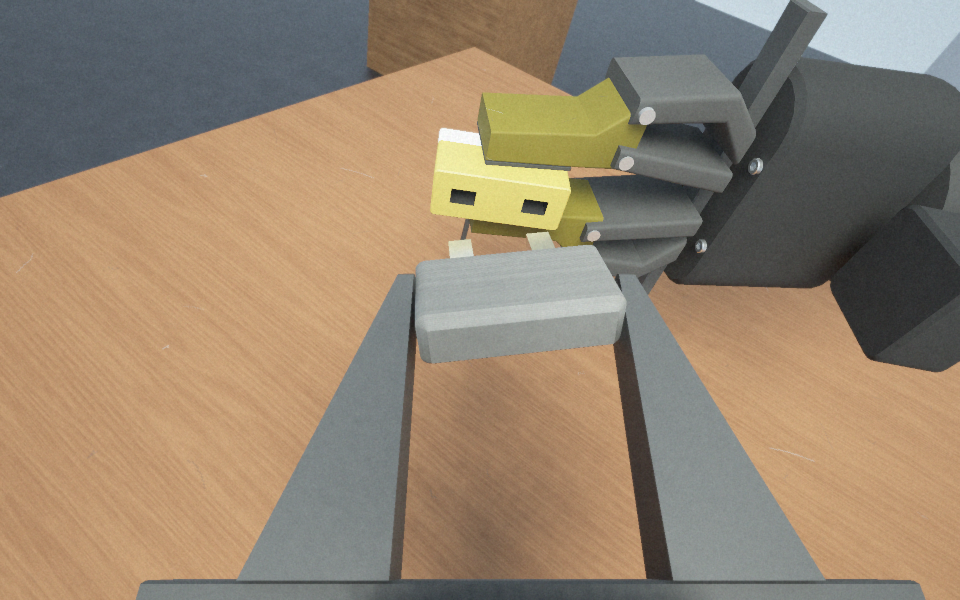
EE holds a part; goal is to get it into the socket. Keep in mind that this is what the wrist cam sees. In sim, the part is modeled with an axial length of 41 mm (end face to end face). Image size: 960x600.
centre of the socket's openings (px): (499,202)
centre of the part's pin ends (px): (498,241)
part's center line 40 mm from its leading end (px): (522,333)
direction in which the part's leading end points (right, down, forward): [-0.10, -0.59, 0.80]
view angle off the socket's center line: 37°
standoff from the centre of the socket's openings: 15.2 mm
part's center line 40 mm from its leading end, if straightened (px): (500,359)
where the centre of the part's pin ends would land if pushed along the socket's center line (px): (497,208)
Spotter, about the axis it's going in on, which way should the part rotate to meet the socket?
Clockwise
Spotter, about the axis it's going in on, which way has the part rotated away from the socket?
Counterclockwise
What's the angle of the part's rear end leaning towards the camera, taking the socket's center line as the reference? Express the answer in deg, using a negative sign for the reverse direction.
12
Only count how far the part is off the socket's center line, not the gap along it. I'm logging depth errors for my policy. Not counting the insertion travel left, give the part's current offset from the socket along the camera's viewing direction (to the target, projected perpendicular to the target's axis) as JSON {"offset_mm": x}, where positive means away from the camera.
{"offset_mm": 2.2}
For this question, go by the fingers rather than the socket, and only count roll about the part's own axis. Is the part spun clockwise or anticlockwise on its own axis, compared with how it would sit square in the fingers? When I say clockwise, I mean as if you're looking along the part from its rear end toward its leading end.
anticlockwise
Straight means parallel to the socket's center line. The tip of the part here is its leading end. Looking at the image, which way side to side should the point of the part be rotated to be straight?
Right
